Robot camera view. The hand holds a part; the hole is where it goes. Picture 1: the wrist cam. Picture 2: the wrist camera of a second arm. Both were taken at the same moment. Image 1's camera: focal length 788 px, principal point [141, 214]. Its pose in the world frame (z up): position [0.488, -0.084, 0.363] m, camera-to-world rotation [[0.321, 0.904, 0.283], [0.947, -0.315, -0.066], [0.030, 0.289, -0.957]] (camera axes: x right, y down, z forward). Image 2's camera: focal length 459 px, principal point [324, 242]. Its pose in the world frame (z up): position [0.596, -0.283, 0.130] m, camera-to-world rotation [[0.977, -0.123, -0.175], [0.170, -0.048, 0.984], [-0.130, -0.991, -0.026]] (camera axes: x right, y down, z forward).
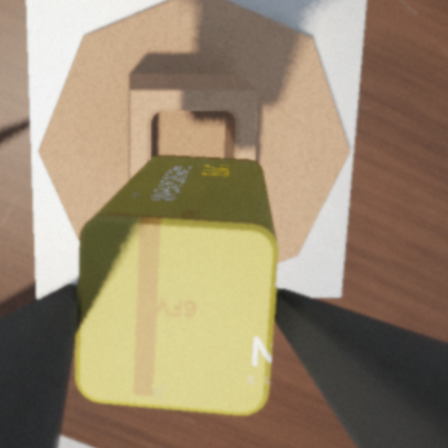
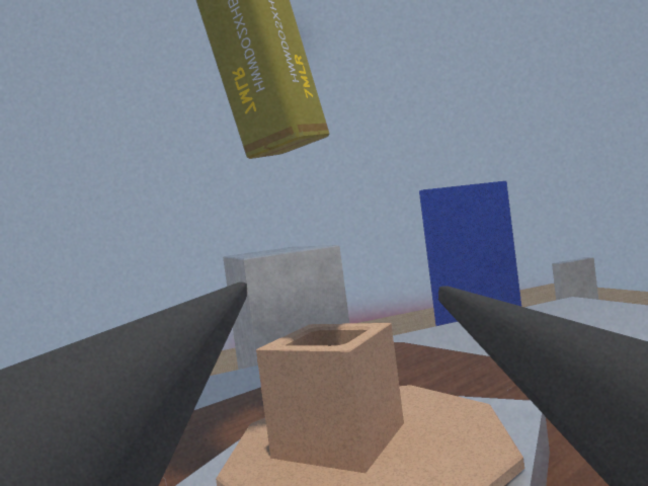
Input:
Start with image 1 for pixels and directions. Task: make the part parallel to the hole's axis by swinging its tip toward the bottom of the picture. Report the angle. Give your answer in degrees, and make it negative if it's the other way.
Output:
-6
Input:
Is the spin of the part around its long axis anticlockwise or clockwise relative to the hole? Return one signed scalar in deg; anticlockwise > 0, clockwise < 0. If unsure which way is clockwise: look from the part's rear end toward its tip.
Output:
-1
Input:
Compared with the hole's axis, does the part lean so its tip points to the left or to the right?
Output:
right
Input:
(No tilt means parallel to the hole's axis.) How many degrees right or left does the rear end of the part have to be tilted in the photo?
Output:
9° right.
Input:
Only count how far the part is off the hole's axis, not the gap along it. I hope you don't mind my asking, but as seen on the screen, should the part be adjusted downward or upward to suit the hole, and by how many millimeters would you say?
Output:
Downward, 2.9 mm
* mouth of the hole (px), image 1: [193, 153]
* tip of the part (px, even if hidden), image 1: [202, 214]
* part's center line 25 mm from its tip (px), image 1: [196, 234]
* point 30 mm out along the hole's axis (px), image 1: [201, 173]
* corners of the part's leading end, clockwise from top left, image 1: [149, 156], [261, 162], [254, 271], [145, 263]
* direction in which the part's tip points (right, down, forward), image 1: [0.13, -0.18, 0.97]
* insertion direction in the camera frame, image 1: [-0.03, -0.29, 0.96]
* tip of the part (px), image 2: [289, 147]
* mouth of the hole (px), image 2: [326, 335]
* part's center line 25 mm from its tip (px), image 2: [272, 92]
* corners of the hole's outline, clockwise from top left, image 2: [279, 344], [314, 327], [370, 326], [341, 345]
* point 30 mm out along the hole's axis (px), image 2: [317, 270]
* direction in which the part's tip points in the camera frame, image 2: [0.29, 0.95, 0.11]
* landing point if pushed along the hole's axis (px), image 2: [314, 338]
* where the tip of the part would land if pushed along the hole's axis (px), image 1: [177, 145]
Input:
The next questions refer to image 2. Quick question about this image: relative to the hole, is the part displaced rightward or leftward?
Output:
It's displaced leftward.
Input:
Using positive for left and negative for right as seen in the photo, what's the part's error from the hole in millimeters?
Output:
+5.4 mm
